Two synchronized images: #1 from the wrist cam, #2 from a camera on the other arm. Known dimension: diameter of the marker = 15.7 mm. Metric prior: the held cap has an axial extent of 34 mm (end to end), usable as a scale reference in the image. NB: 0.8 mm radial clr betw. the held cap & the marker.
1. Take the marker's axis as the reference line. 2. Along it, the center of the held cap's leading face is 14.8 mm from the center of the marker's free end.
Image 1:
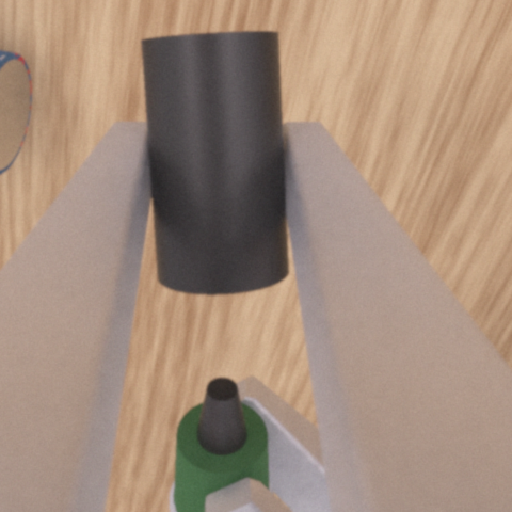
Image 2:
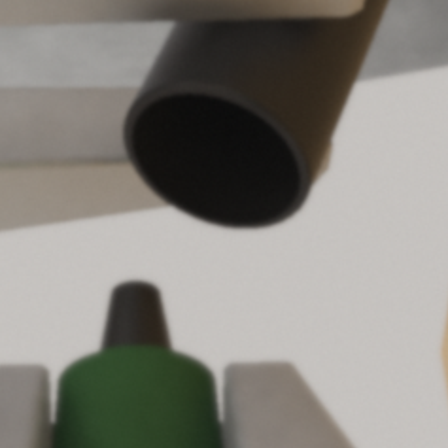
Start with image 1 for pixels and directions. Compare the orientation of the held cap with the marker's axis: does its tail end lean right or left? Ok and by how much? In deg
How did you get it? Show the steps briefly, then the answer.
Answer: Leading end at [223, 275]
30 mm back along its center line: [211, 68]
If it were straight, that would be at [224, 84]
The difference has a component of 13.2 px left
At about 7.5 px/mm, that's 13.2 / 7.5 = 1.8 mm
Its tail end leans asin(1.8 / 30) = 3° that way, so its leading end points right
So: Left, 3°
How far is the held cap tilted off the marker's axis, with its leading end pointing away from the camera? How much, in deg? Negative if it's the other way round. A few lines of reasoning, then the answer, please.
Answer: If it were straight, the held cap would be seen about 52° from end-on
It's seen about 74° from end-on
Its tail end leans 74 - 52 = 22° away from the camera, so its leading end points toward the camera
So: -22
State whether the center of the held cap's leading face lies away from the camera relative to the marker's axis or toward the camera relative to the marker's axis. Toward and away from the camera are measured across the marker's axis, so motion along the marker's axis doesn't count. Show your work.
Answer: Image 1: leading end at [223, 275], marker at [222, 388]
Image 2: leading end at [214, 162], marker at [135, 294]
Let g be the gap along the axis, d the offset away from image 1's camera, and s the offset to the right in image 1
s ≈ 0.1 mm
In image 1 it looks 15.8 mm out along the axis: 0.69 g + 0.72 d = 15.8
In image 2 it looks 7.7 mm across the axis (right is positive): 1.0 d - 0.01 s = 7.7
Solving: g = 14.9 mm, d = 7.7 mm
So: Away
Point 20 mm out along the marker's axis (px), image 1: [222, 280]
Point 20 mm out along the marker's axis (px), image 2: [133, 122]
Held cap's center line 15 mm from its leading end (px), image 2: [263, 57]
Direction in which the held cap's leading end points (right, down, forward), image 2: [-0.36, 0.81, -0.46]
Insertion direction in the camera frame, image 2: [0.01, 0.89, -0.45]
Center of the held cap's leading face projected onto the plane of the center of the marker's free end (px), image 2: [220, 292]
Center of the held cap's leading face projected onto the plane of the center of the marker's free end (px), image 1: [223, 351]
